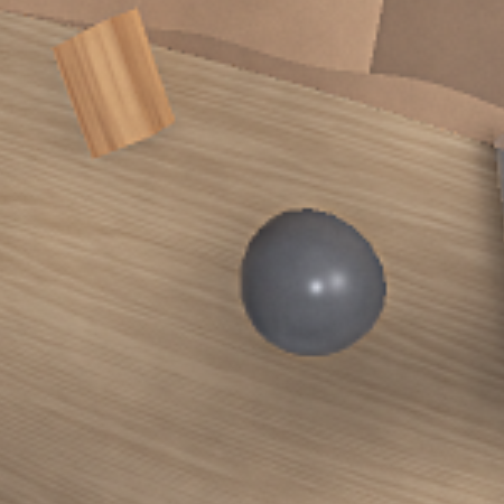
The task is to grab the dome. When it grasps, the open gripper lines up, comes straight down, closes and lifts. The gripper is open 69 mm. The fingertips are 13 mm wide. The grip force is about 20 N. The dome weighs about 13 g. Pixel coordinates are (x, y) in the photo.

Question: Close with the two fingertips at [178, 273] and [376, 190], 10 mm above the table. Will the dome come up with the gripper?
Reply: No
